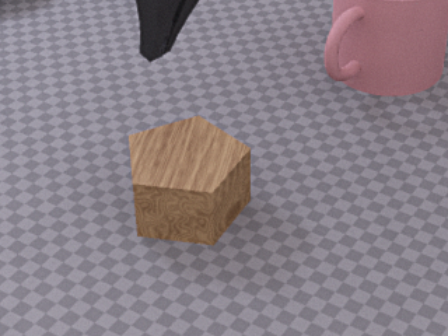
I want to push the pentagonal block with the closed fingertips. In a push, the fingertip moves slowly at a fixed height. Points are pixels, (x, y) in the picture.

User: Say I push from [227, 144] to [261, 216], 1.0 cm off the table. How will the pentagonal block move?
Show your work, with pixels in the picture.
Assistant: In the picture, it goes mostly down.
The center of mass is at [185, 180]. Projected to the push's height, it's at [186, 193].
The push's line passes right of the center of mass.
Pushing down, right of the center of mass, turns it clockwise.
Answer: It slides, and turns clockwise by about 20° (seen from above).
